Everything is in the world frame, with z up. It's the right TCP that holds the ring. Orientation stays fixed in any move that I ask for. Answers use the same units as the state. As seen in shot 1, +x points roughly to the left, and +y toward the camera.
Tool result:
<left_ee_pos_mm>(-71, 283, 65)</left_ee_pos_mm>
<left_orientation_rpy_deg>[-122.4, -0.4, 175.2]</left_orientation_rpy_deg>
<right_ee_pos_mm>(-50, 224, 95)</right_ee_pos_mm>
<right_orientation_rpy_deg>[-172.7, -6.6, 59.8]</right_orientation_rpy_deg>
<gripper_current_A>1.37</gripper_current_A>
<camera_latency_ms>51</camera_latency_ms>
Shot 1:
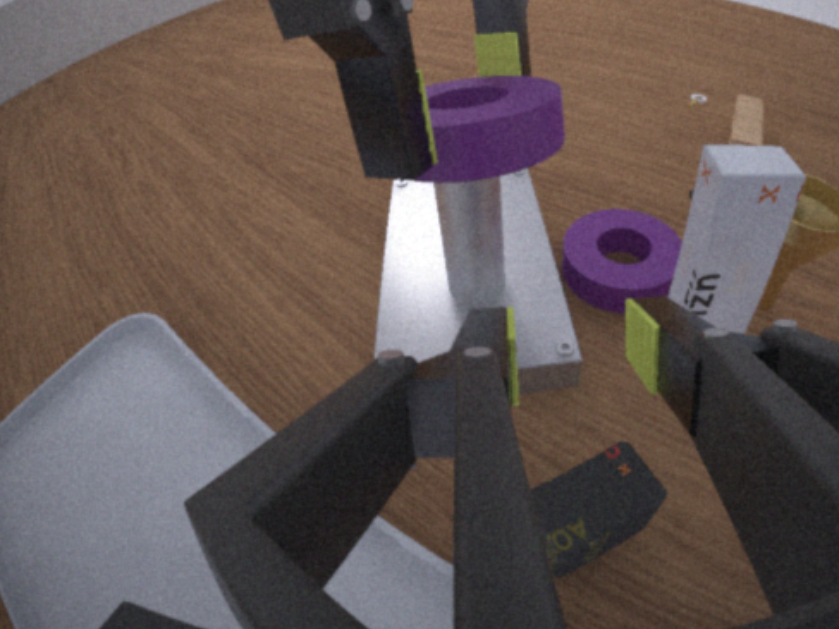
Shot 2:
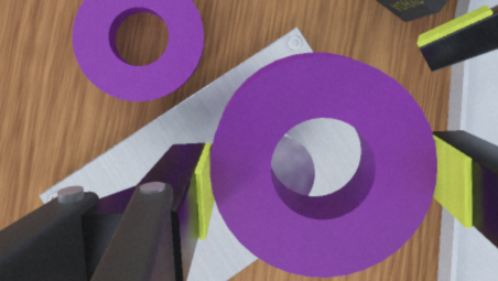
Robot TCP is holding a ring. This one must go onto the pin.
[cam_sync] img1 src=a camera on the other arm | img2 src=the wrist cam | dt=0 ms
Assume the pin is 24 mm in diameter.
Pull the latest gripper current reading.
1.37 A
